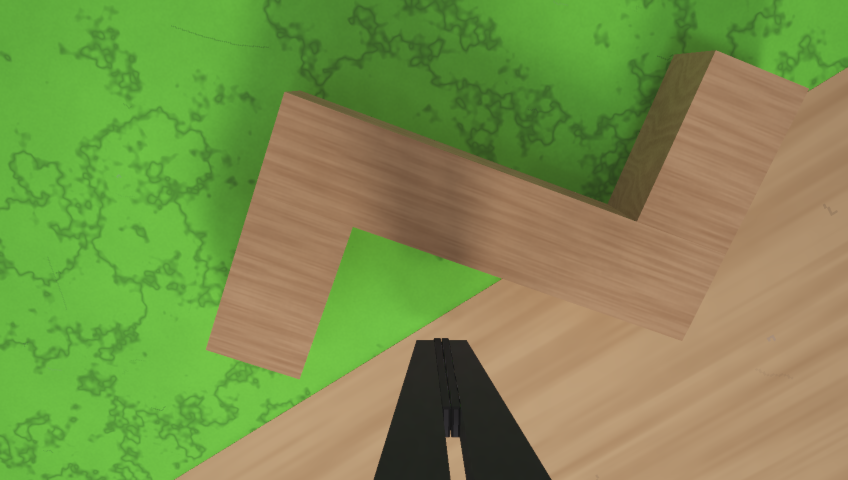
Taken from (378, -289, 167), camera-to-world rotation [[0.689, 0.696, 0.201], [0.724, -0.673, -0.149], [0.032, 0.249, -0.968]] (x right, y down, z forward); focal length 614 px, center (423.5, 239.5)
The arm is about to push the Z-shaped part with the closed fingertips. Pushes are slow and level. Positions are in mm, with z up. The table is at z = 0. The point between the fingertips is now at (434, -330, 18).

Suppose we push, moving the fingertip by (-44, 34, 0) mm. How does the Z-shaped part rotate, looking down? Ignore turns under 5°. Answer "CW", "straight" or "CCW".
CW
